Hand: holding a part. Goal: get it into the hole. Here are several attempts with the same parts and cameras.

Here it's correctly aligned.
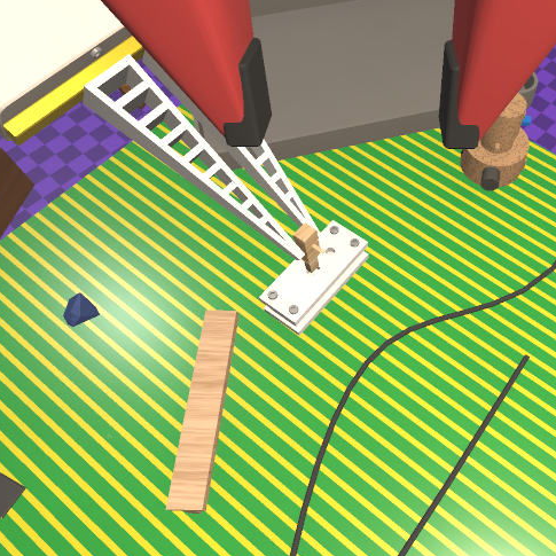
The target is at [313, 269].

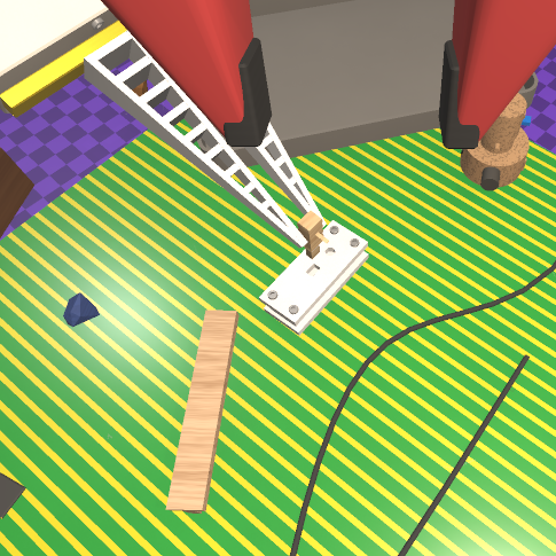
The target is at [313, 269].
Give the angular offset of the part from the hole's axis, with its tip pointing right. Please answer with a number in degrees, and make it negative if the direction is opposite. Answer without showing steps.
-3
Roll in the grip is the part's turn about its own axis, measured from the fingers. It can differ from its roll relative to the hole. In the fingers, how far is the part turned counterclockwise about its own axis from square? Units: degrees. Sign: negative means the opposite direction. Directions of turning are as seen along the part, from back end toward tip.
0
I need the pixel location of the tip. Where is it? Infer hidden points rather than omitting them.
[313, 253]
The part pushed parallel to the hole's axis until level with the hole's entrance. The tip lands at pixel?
[315, 265]
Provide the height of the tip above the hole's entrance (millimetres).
12

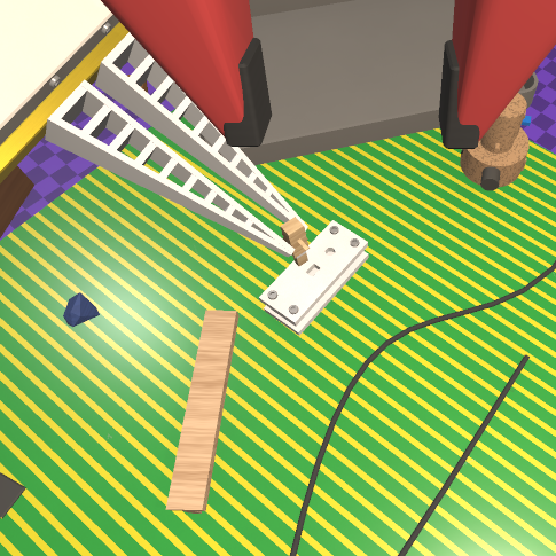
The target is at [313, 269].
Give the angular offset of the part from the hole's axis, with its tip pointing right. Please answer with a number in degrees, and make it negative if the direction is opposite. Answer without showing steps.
0
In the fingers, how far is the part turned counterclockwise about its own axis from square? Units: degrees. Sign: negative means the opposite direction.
-28
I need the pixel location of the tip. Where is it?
[301, 261]
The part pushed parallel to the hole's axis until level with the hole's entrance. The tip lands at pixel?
[301, 262]
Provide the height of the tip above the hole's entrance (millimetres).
1

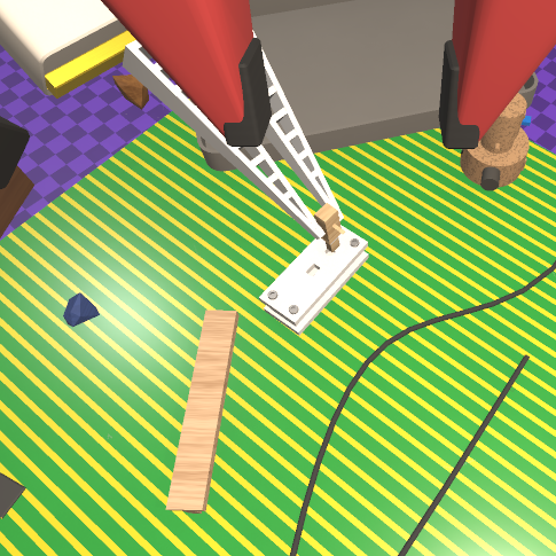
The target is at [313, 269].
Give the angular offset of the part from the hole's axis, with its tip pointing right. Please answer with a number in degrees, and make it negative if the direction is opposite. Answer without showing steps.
2
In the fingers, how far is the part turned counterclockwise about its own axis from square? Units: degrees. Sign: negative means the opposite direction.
0
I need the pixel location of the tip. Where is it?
[333, 247]
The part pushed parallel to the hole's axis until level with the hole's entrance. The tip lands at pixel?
[334, 252]
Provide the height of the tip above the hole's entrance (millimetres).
6

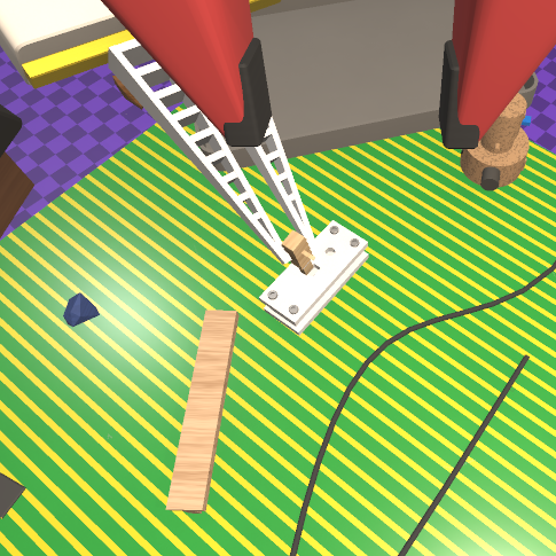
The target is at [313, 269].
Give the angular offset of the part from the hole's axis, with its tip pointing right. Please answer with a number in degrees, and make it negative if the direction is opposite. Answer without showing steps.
6
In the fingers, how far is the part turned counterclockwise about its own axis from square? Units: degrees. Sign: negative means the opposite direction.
14
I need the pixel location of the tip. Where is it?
[307, 269]
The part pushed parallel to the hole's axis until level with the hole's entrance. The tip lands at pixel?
[308, 274]
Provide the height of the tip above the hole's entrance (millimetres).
6

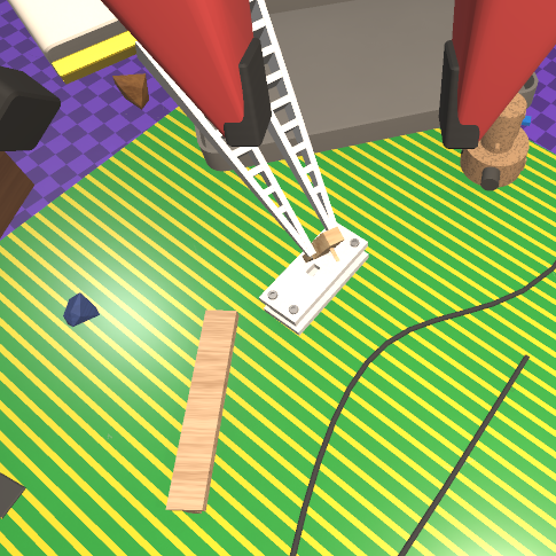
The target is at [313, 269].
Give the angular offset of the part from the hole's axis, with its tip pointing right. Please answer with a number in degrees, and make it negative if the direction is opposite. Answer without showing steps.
-26
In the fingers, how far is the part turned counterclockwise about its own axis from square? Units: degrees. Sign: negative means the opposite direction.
-4
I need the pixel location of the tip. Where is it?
[308, 257]
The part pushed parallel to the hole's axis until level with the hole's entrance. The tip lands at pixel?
[310, 267]
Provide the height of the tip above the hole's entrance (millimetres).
10

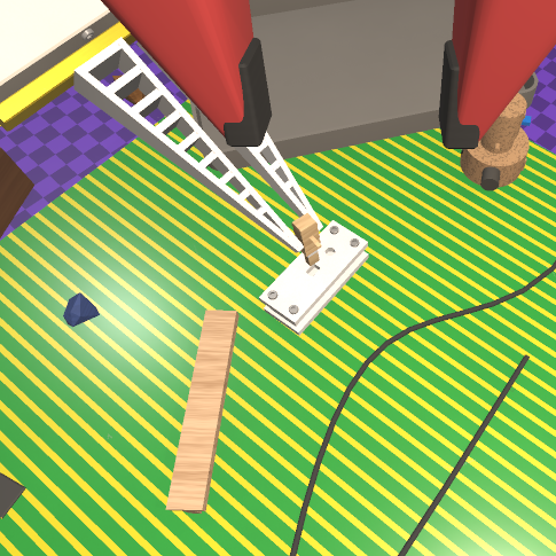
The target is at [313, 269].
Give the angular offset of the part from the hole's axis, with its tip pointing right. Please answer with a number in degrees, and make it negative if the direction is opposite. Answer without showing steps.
0
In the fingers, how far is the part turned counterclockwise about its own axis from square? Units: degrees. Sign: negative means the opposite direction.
-14
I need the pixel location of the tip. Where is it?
[312, 261]
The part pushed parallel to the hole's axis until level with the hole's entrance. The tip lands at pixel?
[314, 270]
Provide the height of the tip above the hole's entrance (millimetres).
10

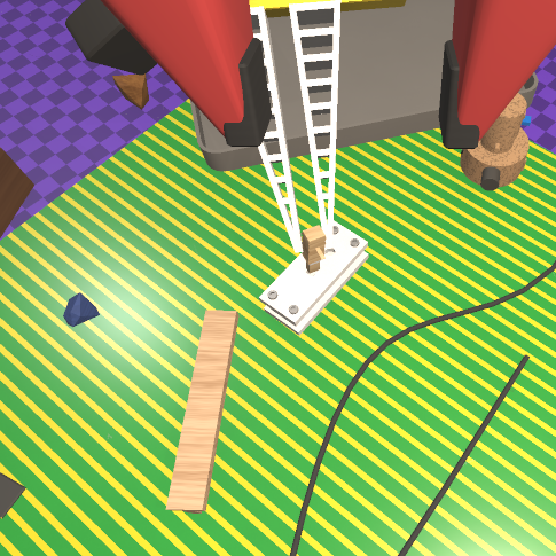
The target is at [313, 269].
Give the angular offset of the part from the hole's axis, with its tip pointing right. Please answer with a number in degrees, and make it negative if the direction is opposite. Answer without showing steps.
-8
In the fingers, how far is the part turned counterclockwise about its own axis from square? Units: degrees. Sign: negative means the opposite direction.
21
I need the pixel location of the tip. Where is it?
[312, 268]
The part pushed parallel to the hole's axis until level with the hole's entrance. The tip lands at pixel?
[312, 269]
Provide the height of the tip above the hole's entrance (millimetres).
1
